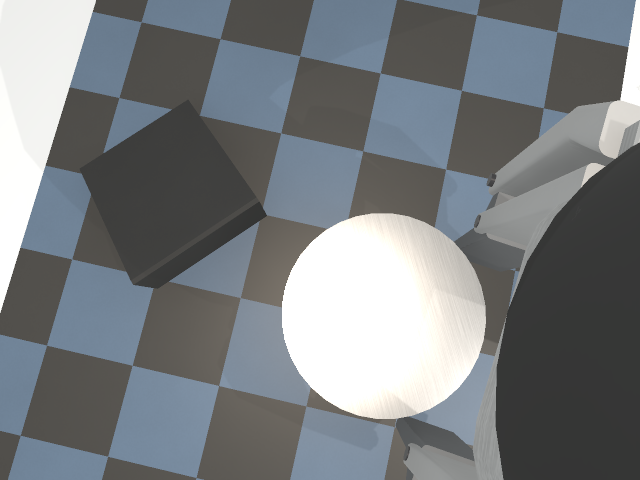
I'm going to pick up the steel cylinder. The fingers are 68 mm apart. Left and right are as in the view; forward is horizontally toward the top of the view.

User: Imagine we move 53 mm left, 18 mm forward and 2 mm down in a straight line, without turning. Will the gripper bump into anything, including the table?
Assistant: Yes.
